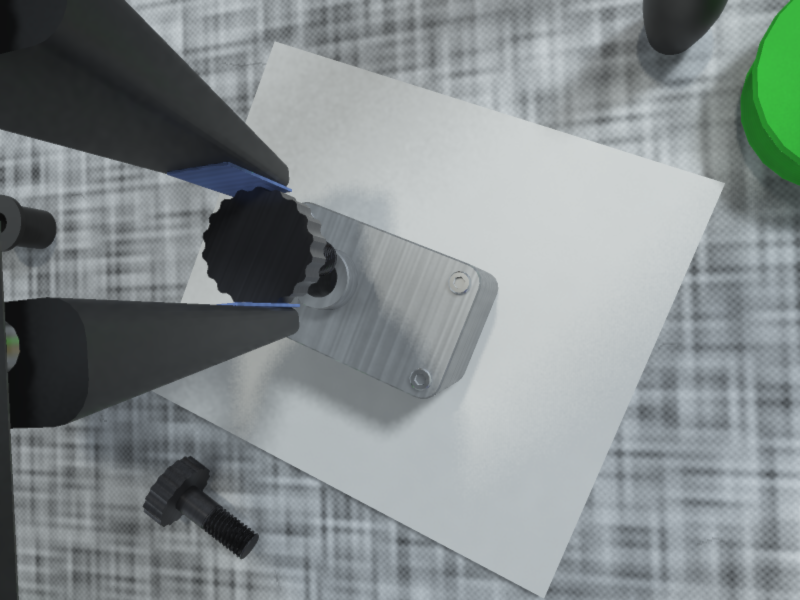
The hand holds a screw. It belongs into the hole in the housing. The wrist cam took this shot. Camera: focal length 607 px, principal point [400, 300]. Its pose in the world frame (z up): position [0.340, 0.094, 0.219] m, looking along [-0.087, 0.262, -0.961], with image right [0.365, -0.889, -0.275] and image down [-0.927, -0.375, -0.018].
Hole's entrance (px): [318, 277]
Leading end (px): [319, 258]
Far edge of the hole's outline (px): [300, 274]
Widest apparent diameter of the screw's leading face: 37 px
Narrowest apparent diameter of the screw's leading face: 35 px
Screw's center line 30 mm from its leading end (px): [272, 249]
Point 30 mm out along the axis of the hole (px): [264, 270]
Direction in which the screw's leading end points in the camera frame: [0.20, -0.01, 0.98]
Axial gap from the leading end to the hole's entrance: 5.5 mm
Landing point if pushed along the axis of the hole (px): [327, 260]
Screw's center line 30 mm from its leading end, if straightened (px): [262, 246]

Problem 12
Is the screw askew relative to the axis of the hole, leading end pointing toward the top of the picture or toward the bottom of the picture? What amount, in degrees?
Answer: Up, 1 degree

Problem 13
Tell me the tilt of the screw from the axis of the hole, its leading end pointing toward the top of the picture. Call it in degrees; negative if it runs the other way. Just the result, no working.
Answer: +1

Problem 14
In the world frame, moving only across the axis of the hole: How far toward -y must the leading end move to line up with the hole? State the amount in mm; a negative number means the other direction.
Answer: -0.6

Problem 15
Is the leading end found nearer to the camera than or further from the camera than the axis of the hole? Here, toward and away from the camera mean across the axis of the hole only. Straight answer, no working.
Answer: Nearer

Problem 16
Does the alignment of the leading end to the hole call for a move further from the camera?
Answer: Yes

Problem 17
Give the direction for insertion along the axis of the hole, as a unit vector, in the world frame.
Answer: [0.00, 0.00, -1.00]

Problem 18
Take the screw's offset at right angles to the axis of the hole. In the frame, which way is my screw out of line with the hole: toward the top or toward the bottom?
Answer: top

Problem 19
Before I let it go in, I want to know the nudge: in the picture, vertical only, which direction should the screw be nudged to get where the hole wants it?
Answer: Down

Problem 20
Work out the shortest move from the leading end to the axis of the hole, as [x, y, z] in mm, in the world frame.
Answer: [-5.3, 0.6, 0.0]

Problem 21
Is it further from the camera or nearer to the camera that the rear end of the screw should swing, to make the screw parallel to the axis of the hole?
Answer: Further
